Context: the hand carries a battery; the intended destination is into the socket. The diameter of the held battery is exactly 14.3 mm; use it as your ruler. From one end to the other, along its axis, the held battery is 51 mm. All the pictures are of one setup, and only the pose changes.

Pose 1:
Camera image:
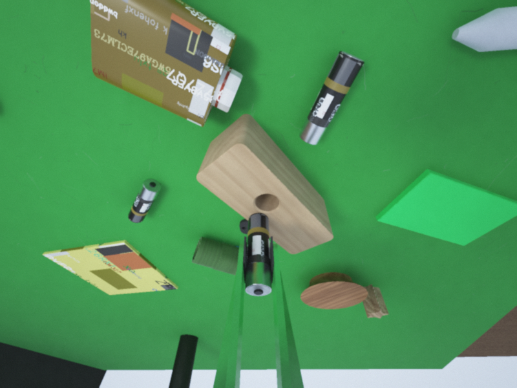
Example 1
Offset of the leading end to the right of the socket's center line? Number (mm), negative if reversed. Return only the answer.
-5.4
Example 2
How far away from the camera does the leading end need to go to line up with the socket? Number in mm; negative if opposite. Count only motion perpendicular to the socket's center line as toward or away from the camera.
-15.2
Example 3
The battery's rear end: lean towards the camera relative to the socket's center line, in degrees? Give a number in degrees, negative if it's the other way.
0
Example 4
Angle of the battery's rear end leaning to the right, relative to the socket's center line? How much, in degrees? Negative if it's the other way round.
3
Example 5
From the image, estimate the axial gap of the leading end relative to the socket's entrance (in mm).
0.4 mm

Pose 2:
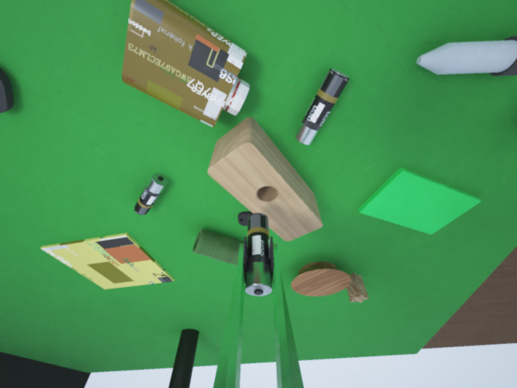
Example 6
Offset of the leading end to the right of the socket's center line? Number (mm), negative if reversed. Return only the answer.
-7.1
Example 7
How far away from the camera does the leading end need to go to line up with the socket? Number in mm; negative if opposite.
-4.0
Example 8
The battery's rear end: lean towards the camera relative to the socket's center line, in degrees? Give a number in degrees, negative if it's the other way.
0
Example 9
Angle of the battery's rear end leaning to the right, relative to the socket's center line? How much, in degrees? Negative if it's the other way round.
0
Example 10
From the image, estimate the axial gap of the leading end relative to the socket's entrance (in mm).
20.6 mm

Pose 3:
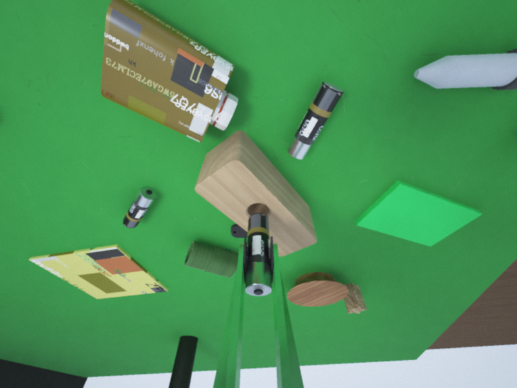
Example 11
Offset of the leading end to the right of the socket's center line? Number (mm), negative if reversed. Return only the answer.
0.0
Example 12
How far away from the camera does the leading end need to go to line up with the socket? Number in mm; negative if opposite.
0.0
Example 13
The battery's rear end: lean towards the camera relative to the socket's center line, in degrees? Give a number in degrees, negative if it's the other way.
0
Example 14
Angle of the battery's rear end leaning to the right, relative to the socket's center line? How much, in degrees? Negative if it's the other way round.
0
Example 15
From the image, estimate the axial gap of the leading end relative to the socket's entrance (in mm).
7.1 mm

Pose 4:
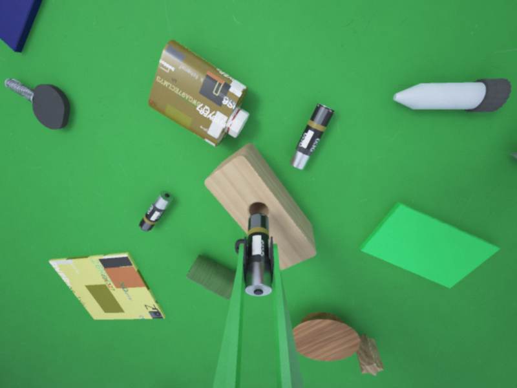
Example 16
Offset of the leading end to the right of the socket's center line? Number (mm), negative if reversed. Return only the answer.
1.2
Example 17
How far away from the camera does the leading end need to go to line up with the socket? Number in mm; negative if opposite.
4.9
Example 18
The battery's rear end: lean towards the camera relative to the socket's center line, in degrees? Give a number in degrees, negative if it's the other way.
-14
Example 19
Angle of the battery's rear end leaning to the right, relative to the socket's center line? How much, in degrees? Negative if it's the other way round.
10
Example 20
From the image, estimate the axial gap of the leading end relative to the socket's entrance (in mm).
18.1 mm

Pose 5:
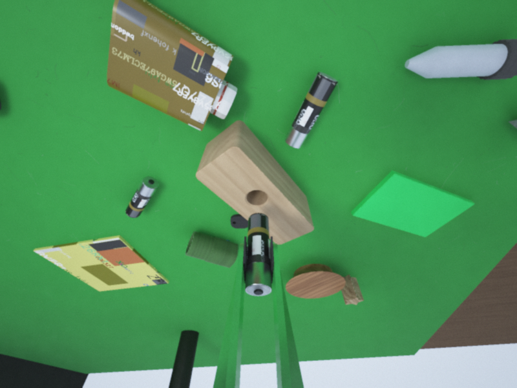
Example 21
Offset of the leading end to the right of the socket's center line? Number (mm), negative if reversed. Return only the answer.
1.1
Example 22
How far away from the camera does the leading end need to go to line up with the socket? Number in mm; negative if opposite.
-2.7
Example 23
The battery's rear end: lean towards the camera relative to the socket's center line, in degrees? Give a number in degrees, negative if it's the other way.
0
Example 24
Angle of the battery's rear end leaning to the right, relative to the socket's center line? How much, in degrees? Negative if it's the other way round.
0
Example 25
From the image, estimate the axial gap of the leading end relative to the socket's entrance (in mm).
18.0 mm

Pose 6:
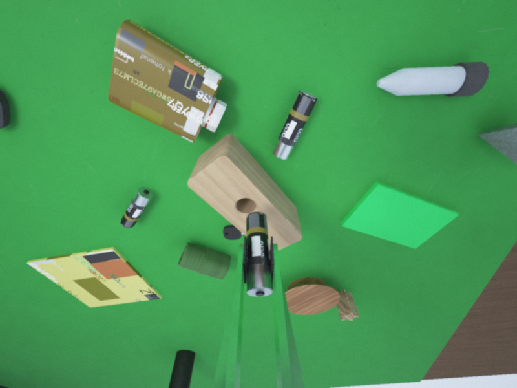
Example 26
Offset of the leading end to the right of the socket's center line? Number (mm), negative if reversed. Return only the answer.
8.2
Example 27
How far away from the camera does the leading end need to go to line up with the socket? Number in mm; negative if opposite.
7.6
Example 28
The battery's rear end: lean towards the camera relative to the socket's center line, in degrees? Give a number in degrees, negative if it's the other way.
-10
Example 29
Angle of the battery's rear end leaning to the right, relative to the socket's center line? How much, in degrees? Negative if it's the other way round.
3
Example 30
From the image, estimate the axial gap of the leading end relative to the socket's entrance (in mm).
20.1 mm
